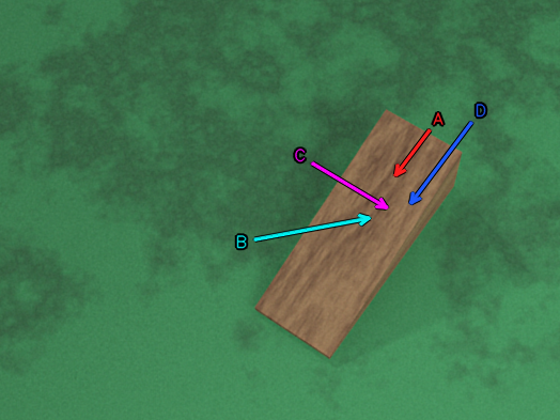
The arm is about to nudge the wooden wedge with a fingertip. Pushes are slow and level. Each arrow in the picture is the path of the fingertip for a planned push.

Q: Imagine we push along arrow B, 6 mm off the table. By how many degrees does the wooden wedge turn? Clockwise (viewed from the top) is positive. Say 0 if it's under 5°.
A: -22
